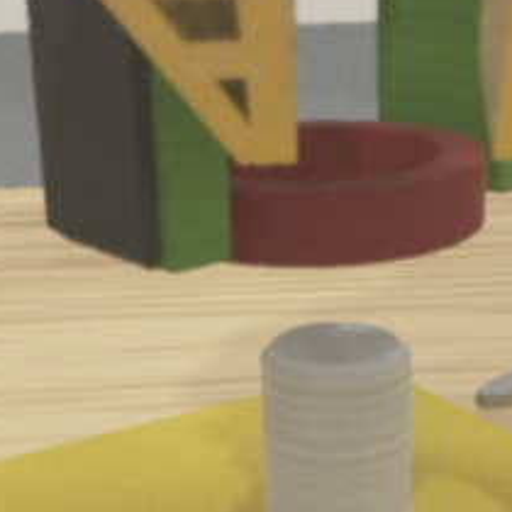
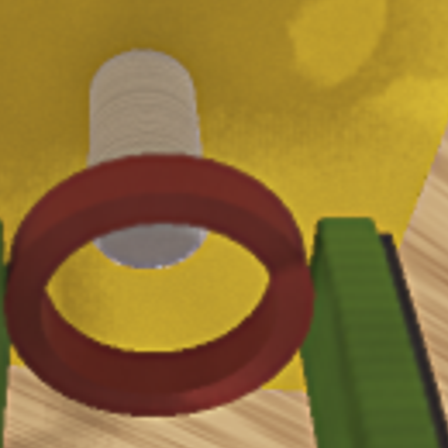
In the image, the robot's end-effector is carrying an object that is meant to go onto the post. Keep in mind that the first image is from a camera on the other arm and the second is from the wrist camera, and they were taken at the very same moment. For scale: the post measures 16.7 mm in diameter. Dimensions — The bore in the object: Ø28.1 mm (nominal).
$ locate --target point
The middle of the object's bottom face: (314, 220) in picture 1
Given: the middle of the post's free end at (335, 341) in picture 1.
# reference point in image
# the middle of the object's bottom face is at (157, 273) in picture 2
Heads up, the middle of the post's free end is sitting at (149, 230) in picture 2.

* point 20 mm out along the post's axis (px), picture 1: (332, 162)
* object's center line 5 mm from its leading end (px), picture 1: (313, 175)
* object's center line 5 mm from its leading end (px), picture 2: (159, 301)
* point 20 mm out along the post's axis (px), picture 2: (154, 335)
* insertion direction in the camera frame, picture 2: [0.00, -0.67, 0.74]
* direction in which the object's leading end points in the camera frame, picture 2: [0.00, -0.67, 0.74]
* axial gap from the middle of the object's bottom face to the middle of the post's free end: 12.9 mm
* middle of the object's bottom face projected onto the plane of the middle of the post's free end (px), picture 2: (153, 208)
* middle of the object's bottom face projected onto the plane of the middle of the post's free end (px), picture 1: (316, 332)
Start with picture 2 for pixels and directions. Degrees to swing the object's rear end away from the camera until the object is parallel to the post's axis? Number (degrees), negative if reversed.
0
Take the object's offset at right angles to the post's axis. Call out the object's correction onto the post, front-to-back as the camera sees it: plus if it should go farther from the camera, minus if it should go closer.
+3.8 mm
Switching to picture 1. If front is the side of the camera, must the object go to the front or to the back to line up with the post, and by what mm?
To the front, 3.3 mm.
